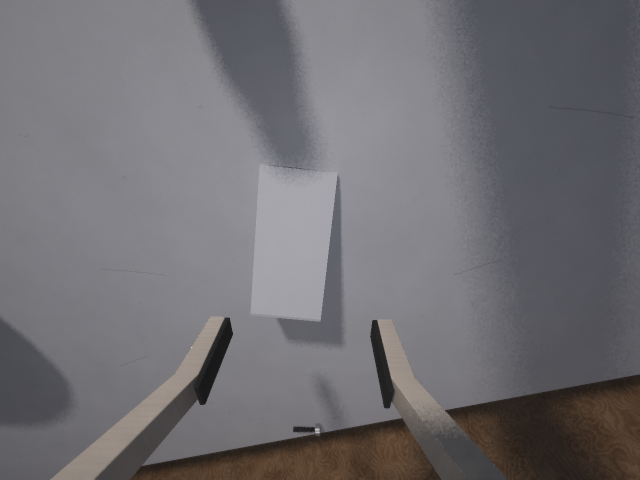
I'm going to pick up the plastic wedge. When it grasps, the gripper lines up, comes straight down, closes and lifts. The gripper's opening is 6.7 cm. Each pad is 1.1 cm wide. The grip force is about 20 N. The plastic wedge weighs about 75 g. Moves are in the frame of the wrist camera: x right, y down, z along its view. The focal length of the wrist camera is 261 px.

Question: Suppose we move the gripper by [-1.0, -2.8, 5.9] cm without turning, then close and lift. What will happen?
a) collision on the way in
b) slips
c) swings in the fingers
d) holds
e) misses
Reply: d

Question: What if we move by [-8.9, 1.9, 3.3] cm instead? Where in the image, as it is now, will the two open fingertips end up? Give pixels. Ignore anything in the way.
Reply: [104, 338] and [213, 340]

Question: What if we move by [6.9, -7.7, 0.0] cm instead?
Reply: [374, 165] and [514, 166]

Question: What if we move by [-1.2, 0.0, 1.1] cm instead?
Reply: [216, 318] and [344, 320]

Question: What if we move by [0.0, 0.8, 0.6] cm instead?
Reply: [235, 336] and [368, 339]

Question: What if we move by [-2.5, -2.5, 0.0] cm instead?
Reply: [179, 272] and [318, 274]

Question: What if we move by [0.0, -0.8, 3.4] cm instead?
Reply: [250, 294] and [360, 295]

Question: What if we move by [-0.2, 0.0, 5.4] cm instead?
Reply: [255, 299] and [352, 301]

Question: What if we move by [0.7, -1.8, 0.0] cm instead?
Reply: [247, 288] and [386, 290]
